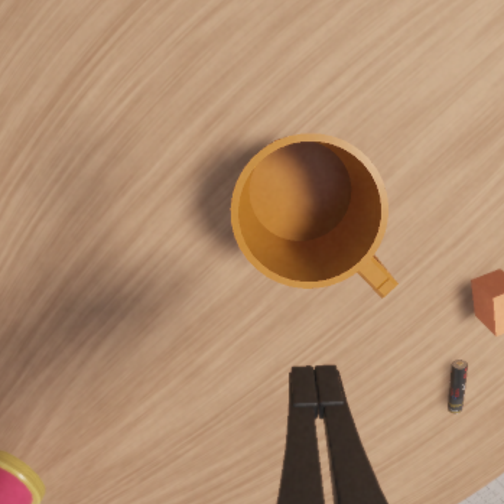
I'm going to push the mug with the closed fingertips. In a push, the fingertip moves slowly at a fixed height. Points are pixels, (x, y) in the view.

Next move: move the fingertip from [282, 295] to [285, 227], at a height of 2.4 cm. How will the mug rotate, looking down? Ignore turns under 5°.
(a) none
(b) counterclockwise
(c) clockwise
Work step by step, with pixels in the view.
In the view, it goes mostly up.
The center of mass is at [311, 206].
The push's line passes left of the center of mass.
Pushing up, left of the center of mass, turns it clockwise.
Answer: c
